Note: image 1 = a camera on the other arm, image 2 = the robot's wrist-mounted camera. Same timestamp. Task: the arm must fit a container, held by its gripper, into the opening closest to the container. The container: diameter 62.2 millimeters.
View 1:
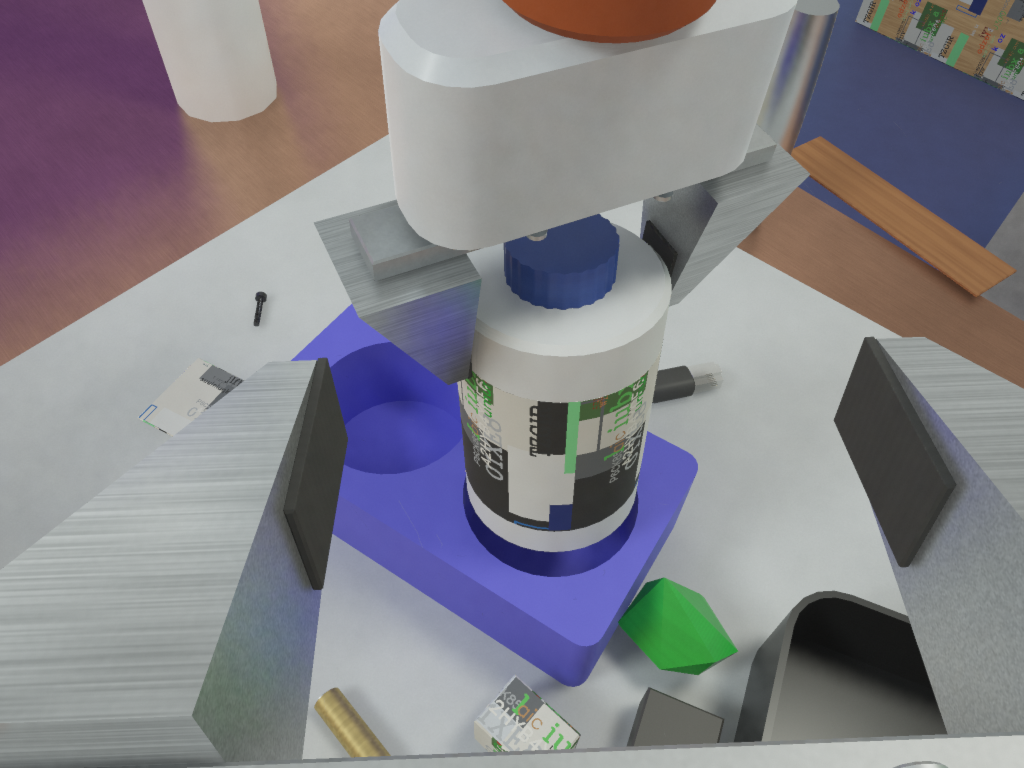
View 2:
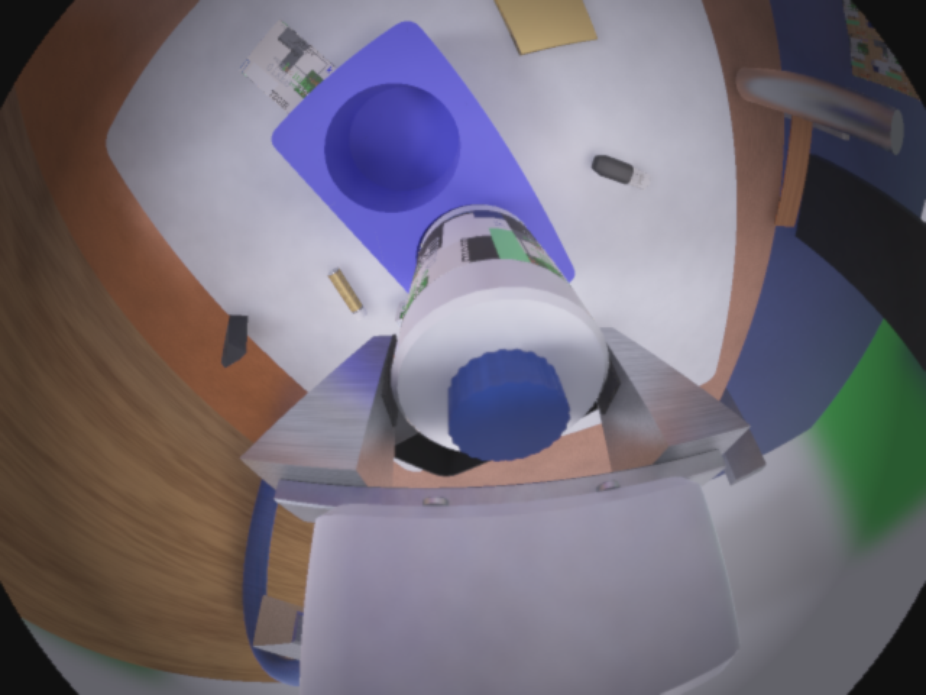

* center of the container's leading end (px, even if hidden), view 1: [551, 481]
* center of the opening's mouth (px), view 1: [550, 494]
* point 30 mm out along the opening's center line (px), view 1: [556, 450]
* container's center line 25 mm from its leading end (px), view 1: [553, 438]
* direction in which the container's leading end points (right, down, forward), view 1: [0.01, 0.69, 0.73]
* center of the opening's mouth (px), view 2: [475, 261]
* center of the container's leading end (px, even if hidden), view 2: [478, 261]
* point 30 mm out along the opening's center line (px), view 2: [479, 291]
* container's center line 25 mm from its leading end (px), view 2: [482, 281]
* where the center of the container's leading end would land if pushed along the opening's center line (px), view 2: [477, 257]
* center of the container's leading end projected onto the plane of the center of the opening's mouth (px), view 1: [550, 487]
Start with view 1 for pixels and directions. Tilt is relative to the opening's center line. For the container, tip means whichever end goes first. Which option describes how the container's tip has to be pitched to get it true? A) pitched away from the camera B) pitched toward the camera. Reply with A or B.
A
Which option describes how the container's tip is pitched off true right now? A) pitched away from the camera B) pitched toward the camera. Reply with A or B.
B
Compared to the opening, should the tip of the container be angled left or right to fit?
Left.
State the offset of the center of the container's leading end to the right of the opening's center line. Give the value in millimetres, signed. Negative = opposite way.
-0.4
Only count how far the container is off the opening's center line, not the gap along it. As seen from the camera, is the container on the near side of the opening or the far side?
far
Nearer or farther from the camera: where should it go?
nearer
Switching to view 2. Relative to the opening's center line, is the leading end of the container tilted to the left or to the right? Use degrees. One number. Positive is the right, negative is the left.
-1
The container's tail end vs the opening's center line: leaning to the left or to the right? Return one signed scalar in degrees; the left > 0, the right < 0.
-1
